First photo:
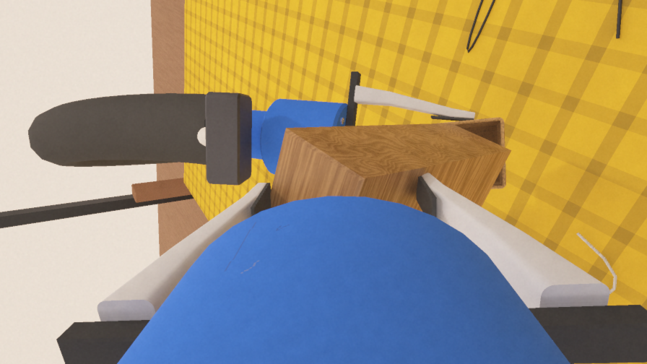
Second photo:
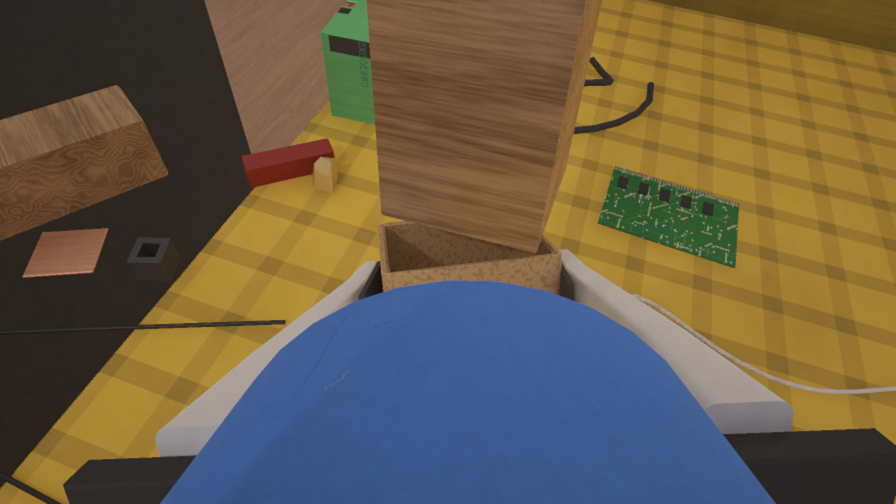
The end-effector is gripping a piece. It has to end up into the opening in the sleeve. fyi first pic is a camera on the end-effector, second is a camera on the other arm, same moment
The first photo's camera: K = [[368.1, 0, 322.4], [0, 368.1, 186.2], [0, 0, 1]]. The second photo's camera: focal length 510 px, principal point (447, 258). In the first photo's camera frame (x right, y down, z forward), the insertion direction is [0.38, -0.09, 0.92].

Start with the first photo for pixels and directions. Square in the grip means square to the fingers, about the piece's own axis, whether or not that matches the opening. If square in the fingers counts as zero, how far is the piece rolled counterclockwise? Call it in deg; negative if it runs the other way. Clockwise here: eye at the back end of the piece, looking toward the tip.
-27
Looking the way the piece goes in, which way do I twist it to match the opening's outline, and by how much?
Counterclockwise, 29°
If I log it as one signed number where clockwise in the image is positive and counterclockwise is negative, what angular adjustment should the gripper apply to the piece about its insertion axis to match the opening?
-29°
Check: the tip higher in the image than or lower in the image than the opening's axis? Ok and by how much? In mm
lower, 6.5 mm
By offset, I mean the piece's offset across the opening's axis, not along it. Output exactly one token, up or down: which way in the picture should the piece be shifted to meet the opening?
up
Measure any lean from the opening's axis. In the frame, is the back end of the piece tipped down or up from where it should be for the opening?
down
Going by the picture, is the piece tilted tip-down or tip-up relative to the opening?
tip-up
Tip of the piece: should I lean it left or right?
Left.
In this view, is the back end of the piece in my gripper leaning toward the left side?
Yes
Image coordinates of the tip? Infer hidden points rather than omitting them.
(465, 165)
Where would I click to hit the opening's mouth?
(466, 155)
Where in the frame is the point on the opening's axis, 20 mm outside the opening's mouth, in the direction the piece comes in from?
(465, 155)
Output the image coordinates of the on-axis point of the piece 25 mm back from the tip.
(448, 169)
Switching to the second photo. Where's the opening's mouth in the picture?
(459, 236)
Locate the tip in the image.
(479, 193)
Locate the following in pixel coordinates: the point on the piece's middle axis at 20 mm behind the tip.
(485, 129)
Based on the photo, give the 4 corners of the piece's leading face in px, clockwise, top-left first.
(439, 147), (560, 173), (531, 252), (387, 216)
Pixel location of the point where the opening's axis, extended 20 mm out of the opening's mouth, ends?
(455, 168)
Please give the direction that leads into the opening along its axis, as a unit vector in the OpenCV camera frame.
[0.07, 0.93, 0.35]
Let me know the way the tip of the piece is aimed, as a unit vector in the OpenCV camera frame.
[-0.03, 0.74, 0.67]
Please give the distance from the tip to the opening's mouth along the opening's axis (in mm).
12.4 mm
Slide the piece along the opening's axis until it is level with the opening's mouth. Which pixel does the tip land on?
(481, 234)
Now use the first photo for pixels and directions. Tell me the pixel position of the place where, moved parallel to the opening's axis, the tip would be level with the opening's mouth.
(466, 165)
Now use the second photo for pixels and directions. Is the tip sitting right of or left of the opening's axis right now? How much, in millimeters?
right, 6.5 mm
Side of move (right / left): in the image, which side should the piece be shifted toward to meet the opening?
Left
